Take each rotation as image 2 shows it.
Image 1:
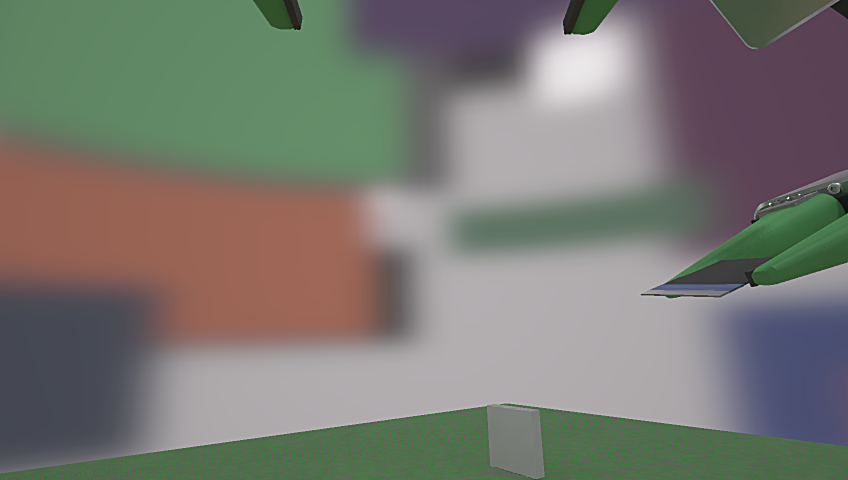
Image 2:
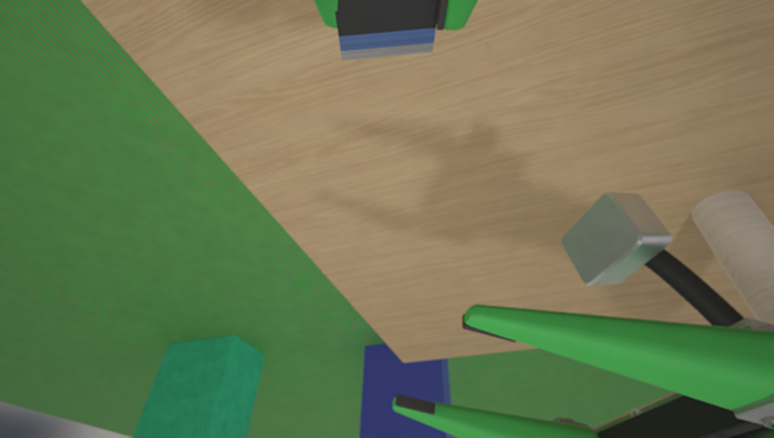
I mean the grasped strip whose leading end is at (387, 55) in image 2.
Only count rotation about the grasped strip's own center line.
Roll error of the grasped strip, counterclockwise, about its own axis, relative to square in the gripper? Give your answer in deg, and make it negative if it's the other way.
+8
